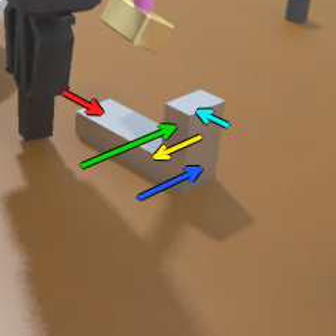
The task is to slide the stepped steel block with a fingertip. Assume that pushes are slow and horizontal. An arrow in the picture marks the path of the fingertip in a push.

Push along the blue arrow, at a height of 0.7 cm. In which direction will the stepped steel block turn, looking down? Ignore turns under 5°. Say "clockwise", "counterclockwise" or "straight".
counterclockwise
